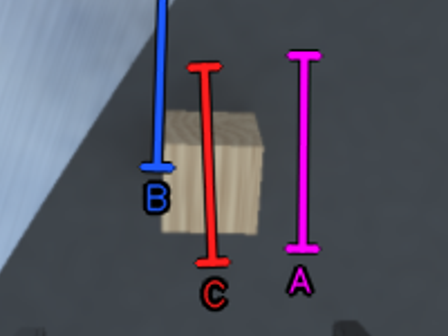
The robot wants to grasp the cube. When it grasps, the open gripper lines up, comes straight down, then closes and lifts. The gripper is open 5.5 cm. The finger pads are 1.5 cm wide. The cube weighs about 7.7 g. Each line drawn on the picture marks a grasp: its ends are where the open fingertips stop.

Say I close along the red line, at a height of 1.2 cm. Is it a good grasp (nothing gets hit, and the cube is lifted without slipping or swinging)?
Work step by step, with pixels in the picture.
Open fingertips: [204, 67] and [212, 262]
Way in: clear.
The fingers overlap it by 1.2 cm from their tips.
Width at the pads: 2.4 cm
Once gripped, the pads press on it head-on.
Weight: about 7.7 g
Center of mass: [209, 170], 0.0 cm horizontally from the middle of where it's gripped
The pads can hold that.
Answer: Yes
